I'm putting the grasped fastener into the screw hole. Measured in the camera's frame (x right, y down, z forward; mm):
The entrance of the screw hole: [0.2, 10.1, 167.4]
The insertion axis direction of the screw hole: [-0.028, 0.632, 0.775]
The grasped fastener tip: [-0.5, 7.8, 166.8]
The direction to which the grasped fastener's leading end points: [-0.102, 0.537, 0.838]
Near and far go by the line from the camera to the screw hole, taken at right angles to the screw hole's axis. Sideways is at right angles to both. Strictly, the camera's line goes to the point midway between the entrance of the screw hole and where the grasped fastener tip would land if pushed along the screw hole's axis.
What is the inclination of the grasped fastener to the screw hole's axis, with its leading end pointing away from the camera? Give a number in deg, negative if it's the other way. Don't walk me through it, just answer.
6
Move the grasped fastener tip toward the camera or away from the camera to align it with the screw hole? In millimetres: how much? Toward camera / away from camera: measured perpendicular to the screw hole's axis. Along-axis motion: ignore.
toward, 1 mm
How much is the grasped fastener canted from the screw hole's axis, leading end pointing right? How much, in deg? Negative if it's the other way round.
-5
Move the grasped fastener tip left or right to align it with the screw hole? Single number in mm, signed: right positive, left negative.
1
